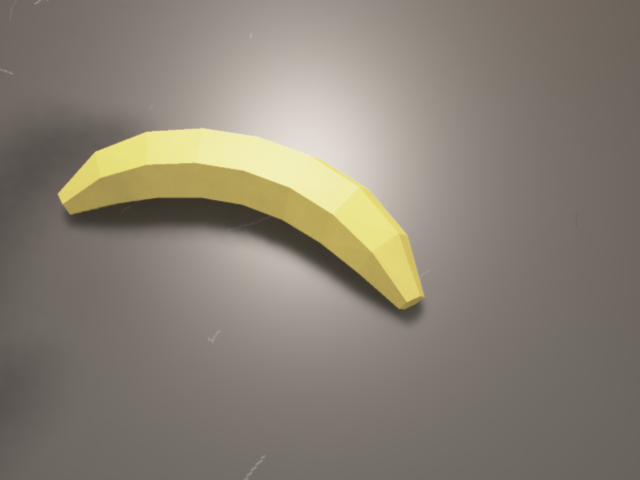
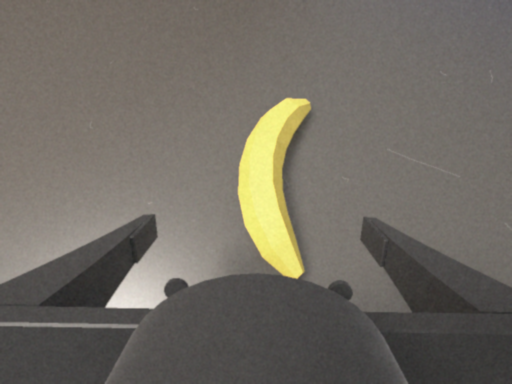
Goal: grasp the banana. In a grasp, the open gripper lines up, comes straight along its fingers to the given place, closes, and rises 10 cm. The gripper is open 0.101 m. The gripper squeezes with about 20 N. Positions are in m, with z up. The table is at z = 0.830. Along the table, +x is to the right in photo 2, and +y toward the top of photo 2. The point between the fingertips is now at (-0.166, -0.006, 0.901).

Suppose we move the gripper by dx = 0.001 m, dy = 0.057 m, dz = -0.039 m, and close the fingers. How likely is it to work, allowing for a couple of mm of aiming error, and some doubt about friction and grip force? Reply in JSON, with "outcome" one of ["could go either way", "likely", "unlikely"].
{"outcome": "could go either way"}

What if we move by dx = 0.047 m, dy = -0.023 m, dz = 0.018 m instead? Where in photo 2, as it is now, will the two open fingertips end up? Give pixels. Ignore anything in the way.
(249, 263) and (505, 267)

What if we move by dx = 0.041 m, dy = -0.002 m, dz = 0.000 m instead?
(238, 228) and (445, 231)

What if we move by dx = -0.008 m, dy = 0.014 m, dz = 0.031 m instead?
(118, 168) and (360, 171)

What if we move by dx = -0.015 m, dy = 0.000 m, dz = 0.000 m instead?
(126, 225) and (330, 228)
